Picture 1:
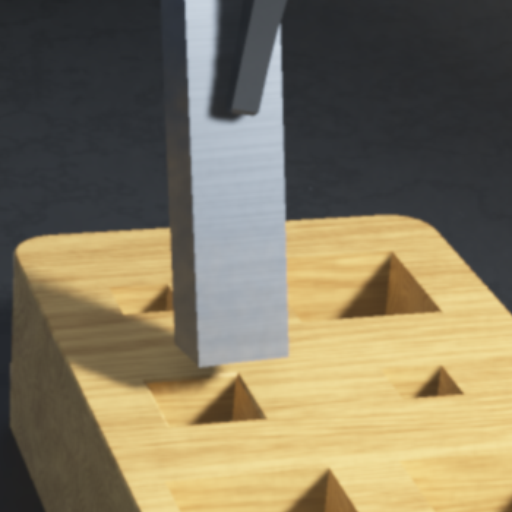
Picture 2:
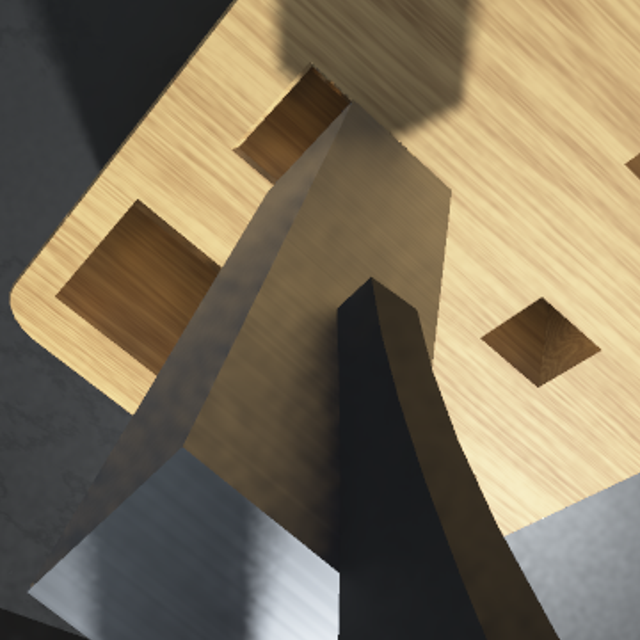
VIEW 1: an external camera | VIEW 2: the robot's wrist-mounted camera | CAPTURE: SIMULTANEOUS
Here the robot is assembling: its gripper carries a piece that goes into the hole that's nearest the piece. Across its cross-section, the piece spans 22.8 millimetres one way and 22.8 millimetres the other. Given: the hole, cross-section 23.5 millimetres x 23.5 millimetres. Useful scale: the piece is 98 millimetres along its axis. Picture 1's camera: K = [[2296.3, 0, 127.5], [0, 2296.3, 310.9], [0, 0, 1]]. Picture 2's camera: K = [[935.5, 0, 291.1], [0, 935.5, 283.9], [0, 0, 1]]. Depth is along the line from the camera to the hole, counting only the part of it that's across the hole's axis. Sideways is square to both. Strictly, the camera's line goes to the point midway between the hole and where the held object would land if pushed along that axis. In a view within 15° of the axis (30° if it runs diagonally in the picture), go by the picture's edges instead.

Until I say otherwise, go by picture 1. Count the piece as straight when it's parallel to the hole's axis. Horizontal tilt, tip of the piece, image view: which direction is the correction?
Left
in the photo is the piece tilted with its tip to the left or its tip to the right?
right
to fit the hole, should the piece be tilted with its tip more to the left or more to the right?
left
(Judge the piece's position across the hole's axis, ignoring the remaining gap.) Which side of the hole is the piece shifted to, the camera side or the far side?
The far side, 7.7 mm.
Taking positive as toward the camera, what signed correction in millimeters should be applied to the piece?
+7.7 mm
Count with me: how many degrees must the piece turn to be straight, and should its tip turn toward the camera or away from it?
11 degrees, away from the camera.
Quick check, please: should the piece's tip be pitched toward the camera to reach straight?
No
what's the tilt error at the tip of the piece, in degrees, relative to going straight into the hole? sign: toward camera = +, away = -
+11°
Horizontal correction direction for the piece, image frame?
left
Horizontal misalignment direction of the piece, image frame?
right
